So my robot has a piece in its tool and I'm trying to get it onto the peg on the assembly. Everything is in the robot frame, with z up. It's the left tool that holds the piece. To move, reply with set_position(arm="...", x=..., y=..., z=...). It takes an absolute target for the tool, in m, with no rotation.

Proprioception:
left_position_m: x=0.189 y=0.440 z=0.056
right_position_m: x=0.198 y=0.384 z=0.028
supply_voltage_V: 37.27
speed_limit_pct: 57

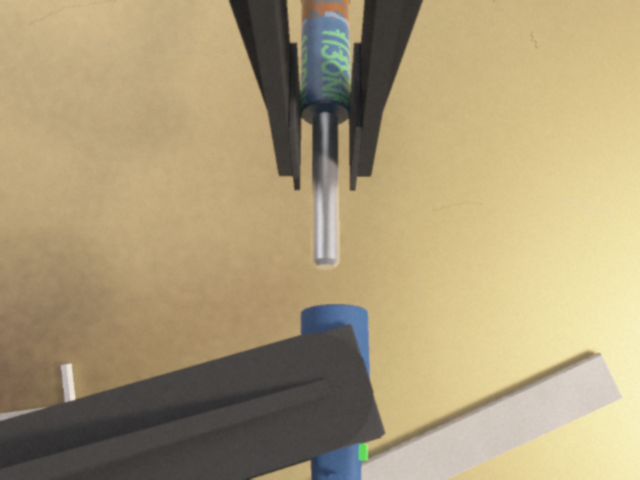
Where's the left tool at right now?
x=0.189 y=0.440 z=0.056
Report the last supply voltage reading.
37.27 V
